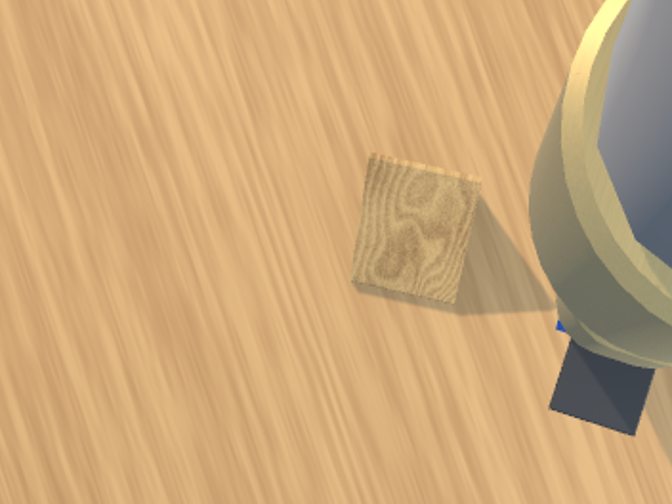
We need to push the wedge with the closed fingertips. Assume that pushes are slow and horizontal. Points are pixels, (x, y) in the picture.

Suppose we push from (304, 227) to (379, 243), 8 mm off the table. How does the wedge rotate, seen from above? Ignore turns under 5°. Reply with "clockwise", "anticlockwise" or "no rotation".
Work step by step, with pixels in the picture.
In the picture, it goes mostly right.
The center of mass is at (417, 217).
The push's line passes below the center of mass.
Pushing right, below the center of mass, turns it counterclockwise.
Answer: anticlockwise
